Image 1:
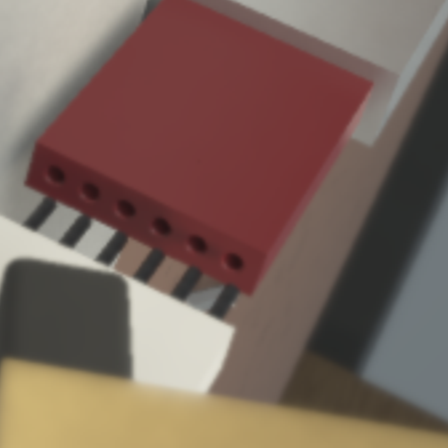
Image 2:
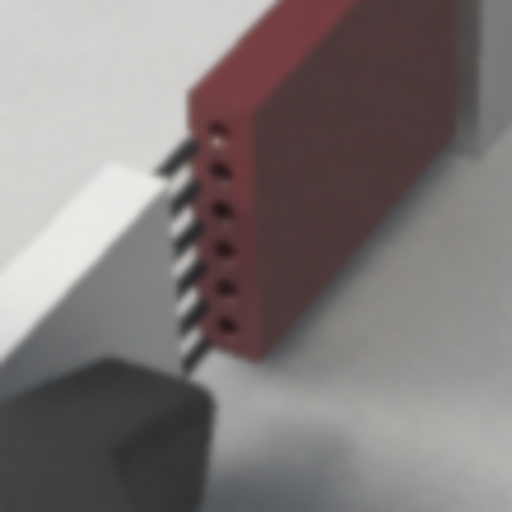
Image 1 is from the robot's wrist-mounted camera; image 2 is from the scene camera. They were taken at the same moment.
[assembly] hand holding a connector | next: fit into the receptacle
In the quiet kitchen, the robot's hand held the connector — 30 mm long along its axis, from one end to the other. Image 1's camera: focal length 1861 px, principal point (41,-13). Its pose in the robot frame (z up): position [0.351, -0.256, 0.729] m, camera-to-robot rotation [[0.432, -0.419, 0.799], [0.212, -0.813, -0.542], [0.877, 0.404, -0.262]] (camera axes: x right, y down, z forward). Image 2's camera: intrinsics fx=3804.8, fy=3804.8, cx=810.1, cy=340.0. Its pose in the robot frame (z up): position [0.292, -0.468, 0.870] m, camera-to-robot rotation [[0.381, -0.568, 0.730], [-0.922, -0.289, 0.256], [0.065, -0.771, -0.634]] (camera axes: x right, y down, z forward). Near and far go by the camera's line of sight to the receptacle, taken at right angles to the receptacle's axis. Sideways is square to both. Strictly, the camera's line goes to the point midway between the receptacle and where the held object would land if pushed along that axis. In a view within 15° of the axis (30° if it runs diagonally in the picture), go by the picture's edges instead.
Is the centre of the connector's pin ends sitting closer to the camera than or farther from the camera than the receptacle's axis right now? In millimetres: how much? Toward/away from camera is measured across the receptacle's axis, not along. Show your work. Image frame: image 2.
Image 2: leading end at (199,246), receptacle at (223,232)
Image 1: leading end at (139,246), receptacle at (142,218)
Let g be the gap along the axis, d the offset away from image 2's camera, and s the offset to the right in image 2
s ≈ -0.6 mm
In image 2 it looks 1.8 mm out along the axis: 0.73 g + 0.68 d = 1.8
In image 1 it looks 1.2 mm across the axis (right is positive): -0.95 d - 0.32 s = 1.2
Solving: g = 3.5 mm, d = -1.1 mm
Answer: closer, 1.1 mm

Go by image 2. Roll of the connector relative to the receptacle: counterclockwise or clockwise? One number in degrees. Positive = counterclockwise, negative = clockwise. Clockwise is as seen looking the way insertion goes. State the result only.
+1
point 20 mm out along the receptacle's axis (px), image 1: (44,349)
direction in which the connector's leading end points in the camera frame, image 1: [0.43, -0.42, 0.80]
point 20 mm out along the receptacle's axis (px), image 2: (76,396)
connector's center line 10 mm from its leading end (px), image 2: (125,327)
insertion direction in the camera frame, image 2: [0.38, -0.57, 0.73]
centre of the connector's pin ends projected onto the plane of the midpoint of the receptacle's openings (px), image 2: (223,219)
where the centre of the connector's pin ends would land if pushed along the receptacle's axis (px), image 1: (154,225)
